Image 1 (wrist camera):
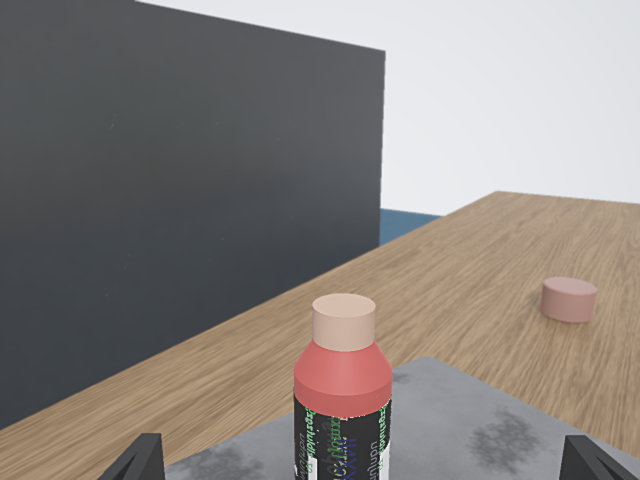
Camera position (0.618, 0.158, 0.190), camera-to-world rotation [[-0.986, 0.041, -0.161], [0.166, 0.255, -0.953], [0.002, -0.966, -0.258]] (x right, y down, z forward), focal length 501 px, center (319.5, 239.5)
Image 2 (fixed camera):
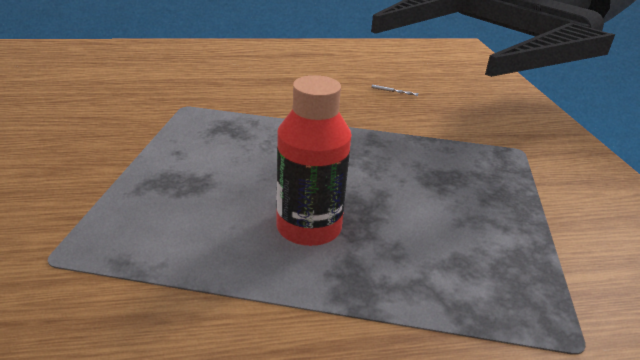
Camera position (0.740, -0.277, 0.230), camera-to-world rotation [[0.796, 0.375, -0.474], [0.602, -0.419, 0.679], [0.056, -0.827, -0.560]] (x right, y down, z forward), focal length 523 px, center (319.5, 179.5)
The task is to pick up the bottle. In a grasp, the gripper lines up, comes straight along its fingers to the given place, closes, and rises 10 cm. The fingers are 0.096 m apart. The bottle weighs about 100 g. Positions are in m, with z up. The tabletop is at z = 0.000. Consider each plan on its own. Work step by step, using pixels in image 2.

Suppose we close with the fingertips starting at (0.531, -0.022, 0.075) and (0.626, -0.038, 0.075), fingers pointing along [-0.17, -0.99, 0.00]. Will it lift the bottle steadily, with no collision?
Open fingertips: (287, 96) and (394, 154)
Their height above the table: 0.075 m
Way in: clear.
The fingers overlap it by 0.006 m from their tips.
They meet a corner or a slope.
That's too steep for friction to hold.
Answer: No.

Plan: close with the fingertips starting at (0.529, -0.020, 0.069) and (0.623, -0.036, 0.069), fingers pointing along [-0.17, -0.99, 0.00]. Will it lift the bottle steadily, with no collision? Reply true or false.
Open fingertips: (286, 102) and (391, 160)
Their height above the table: 0.069 m
Way in: clear.
The fingers overlap it by 0.005 m from their tips.
They meet a corner or a slope.
That's too steep for friction to hold.
Answer: false

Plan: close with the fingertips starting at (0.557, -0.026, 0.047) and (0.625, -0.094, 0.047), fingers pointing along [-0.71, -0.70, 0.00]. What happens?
Open fingertips: (312, 147) and (333, 238)
Their height above the table: 0.047 m
Way in: clear.
The fingers overlap it by 0.020 m from their tips.
Width at the pads: 0.043 m
Once gripped, the pads press on it about 15° from head-on.
Weight: about 100 g
Center of mass: (312, 169)
The pads can hold that.
Answer: It's held firmly, and lifts cleanly.

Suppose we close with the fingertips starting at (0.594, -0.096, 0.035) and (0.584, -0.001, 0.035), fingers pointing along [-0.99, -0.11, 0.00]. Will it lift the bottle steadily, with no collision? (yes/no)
Open fingertips: (287, 233) and (362, 161)
Their height above the table: 0.035 m
Way in: clear.
The fingers overlap it by 0.007 m from their tips.
They meet a corner or a slope.
That's too steep for friction to hold.
Answer: no
